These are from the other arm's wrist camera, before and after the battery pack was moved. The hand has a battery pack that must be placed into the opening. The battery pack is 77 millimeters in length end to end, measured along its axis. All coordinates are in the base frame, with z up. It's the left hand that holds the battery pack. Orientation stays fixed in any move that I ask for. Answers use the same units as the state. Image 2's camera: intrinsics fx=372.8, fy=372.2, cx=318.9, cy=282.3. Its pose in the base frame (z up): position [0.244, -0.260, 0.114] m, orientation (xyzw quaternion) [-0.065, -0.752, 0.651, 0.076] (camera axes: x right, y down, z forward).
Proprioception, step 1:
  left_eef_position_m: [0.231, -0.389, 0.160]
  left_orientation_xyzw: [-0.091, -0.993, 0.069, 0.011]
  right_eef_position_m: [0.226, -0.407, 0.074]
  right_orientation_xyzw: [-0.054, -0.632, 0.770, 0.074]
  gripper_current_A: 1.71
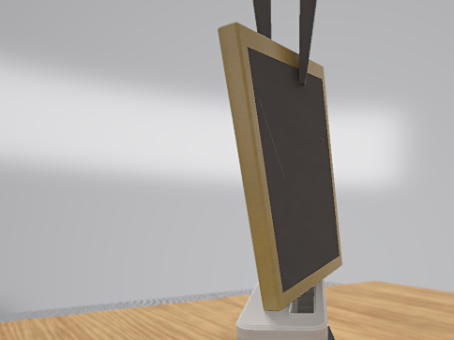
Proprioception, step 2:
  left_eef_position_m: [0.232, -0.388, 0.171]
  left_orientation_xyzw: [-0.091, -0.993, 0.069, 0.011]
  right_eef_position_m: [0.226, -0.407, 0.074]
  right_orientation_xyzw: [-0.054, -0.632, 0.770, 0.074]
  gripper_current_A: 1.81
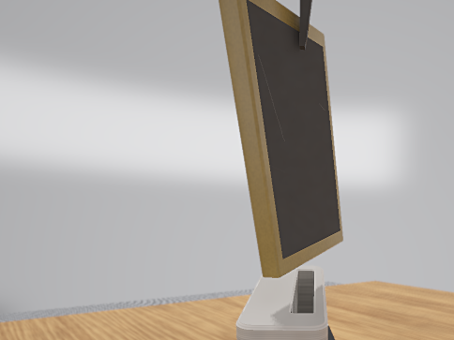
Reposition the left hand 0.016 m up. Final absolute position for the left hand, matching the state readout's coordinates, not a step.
[0.232, -0.388, 0.187]
